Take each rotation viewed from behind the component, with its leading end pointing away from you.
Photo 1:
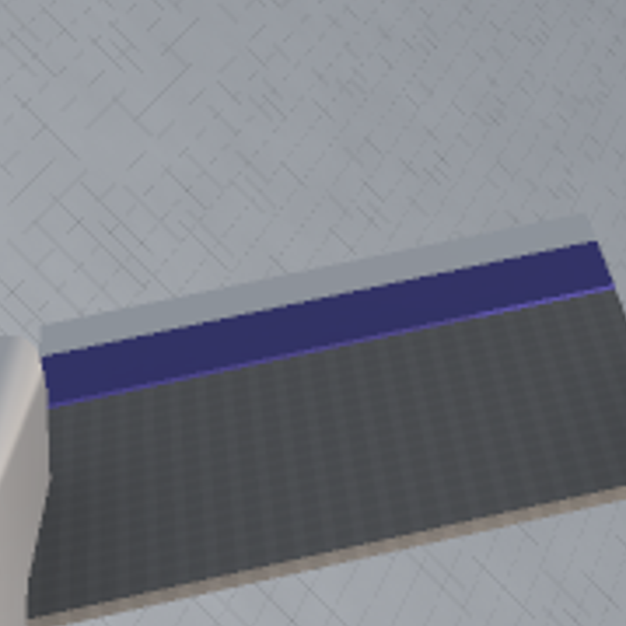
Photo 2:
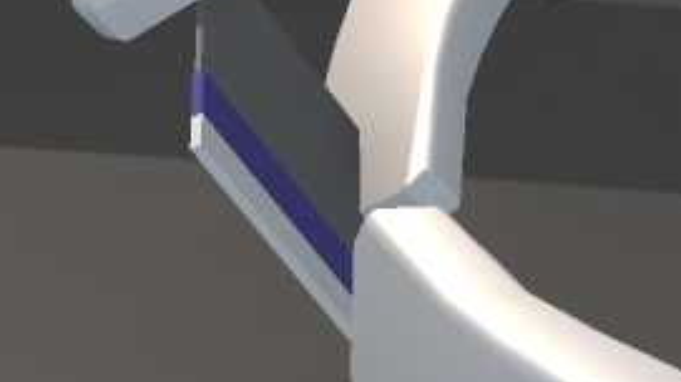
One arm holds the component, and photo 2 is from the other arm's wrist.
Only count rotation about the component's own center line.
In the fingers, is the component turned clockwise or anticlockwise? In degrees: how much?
Anticlockwise, 8°
